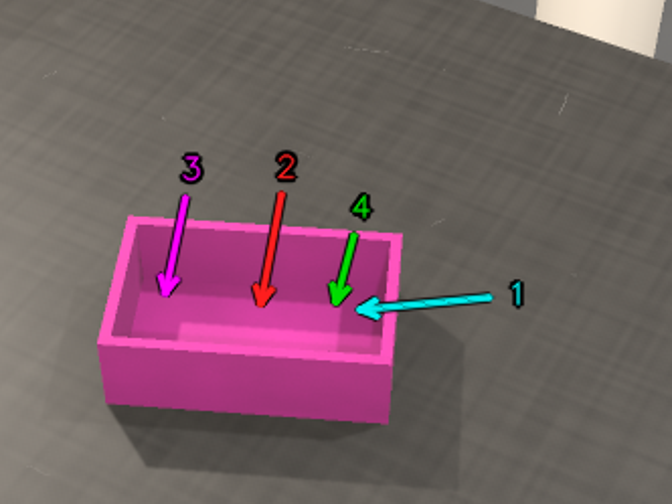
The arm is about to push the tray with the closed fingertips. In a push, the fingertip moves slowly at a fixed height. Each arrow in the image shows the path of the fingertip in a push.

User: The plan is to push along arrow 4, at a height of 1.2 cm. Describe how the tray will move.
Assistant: It slides, and turns clockwise by about 15° (seen from above).

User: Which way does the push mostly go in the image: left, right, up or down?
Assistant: down

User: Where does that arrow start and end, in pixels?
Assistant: From (354, 235) to (336, 302)
